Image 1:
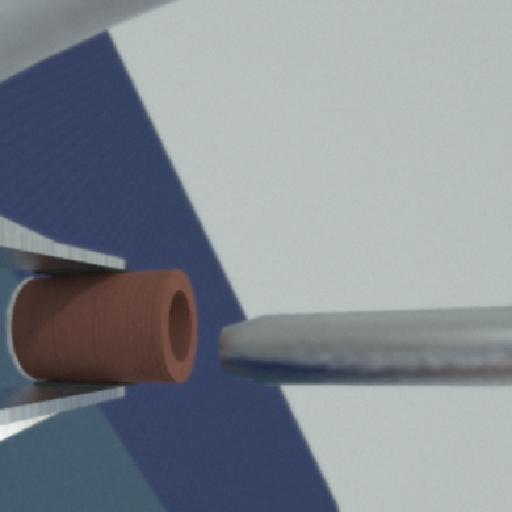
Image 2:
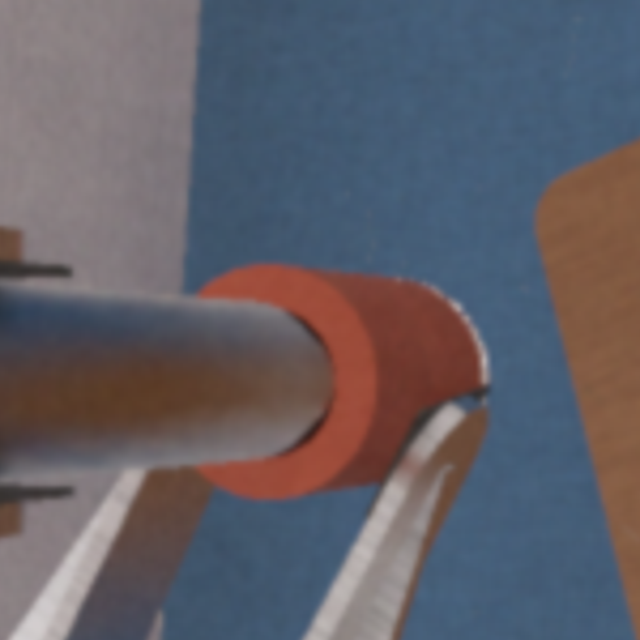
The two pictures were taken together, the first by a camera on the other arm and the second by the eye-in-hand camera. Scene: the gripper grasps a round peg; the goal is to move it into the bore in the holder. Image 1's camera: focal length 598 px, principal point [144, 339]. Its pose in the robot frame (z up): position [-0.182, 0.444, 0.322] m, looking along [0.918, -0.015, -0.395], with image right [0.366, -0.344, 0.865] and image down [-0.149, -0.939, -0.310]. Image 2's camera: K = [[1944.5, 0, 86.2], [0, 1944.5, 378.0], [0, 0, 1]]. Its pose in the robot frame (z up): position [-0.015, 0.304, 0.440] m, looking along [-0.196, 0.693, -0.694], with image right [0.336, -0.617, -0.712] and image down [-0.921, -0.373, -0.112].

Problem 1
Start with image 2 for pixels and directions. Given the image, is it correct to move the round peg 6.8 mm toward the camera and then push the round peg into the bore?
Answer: No. That move goes the wrong way. Move the round peg 6.8 mm away from the camera. Then push it straight in.

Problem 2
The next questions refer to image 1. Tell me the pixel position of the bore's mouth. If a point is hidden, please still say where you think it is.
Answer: [180, 326]

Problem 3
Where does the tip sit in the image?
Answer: [224, 350]

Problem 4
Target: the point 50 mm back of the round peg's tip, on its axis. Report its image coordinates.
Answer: [467, 346]

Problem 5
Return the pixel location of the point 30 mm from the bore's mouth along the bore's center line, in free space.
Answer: [313, 324]

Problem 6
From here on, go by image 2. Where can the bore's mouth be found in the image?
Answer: [265, 382]

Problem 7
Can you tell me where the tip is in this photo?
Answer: [287, 380]

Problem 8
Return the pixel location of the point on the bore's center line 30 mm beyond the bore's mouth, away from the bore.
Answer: [140, 385]

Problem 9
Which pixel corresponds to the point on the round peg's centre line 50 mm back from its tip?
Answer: [41, 381]

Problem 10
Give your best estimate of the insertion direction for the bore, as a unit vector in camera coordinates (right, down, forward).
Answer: [0.49, -0.01, 0.87]

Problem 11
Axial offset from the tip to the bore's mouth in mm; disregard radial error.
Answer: 9.5 mm

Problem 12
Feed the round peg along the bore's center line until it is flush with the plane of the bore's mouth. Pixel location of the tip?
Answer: [322, 379]

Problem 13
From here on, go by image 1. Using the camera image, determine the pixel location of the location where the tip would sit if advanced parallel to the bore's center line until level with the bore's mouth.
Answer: [186, 350]
